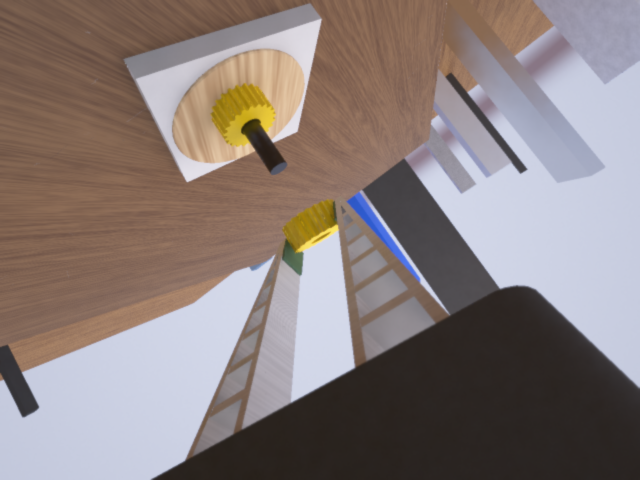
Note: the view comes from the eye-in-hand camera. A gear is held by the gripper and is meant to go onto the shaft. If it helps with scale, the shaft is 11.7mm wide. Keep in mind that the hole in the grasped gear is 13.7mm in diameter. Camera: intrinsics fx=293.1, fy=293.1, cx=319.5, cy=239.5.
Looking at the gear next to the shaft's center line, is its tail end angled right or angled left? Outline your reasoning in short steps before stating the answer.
Leading end at (308, 215)
10 mm back along its center line: (316, 229)
If it were straight, that would be at (317, 229)
The difference has a component of 0.8 px left
At about 1.69 px/mm, that's 0.8 / 1.69 = 0.5 mm
Its tail end leans asin(0.5 / 10) = 3° that way, so its leading end points right
Final answer: Left

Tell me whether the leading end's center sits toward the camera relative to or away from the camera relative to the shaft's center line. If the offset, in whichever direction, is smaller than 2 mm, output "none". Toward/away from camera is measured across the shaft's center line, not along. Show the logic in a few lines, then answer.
Leading end at (308, 215), shaft at (279, 168)
Gap along the axis ≈ 32.2 mm
Pushed straight on, it lands at (278, 172)
Its miss has a component of 2.7 px away from the camera
Scale that way ≈ 0.64 px/mm
Offset = 2.7 / 0.64 = 4.2 mm
Final answer: Away
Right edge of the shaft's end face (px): (287, 163)
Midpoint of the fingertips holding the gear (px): (317, 228)
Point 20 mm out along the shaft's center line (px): (297, 196)
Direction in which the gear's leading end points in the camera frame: [-0.51, -0.85, 0.12]
